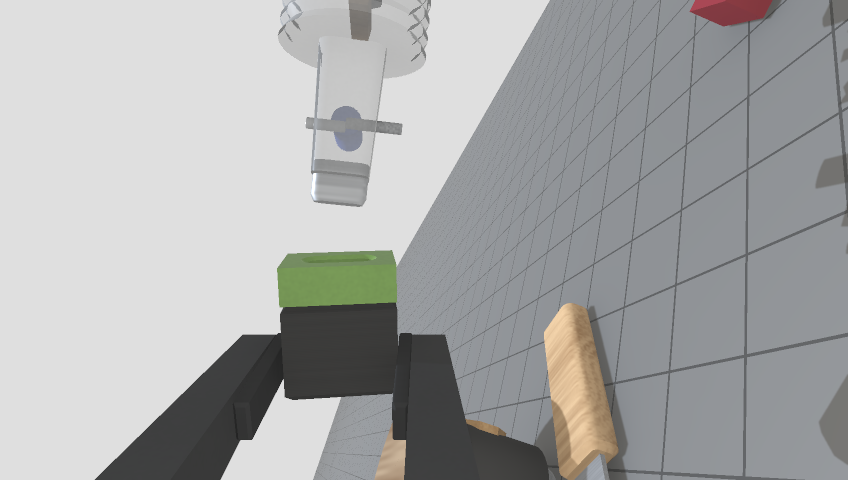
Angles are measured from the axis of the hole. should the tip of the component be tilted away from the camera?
yes
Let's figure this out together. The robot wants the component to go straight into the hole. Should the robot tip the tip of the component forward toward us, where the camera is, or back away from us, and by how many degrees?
Back away from us, 14 degrees.
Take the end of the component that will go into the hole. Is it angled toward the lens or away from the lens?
Toward the lens
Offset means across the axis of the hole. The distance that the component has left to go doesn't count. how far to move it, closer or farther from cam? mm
closer, 19.0 mm
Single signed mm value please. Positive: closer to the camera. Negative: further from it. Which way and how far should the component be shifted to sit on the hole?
19.0
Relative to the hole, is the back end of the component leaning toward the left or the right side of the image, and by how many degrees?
Toward the right side, 8 degrees
